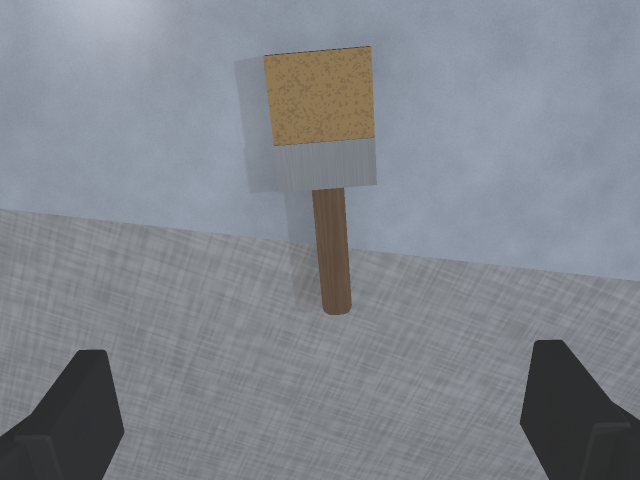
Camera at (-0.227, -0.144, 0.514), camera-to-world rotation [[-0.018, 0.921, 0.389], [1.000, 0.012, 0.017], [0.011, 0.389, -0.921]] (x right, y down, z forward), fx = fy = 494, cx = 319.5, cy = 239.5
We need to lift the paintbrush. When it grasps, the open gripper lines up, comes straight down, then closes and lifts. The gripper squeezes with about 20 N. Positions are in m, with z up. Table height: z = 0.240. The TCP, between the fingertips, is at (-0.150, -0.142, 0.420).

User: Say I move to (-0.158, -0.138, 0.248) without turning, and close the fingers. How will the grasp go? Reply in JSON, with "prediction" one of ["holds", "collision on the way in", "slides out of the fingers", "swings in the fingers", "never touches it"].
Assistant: {"prediction": "holds"}
